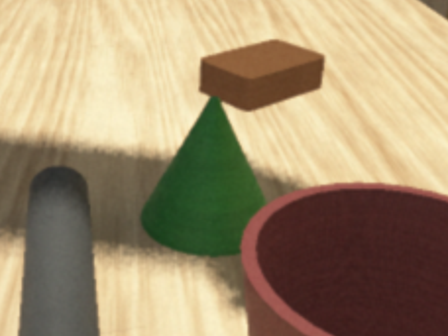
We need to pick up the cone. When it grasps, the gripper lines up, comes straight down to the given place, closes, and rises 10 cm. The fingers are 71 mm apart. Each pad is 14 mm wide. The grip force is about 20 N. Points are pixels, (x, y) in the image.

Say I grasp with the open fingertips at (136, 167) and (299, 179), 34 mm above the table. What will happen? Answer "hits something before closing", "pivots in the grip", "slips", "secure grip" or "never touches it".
slips
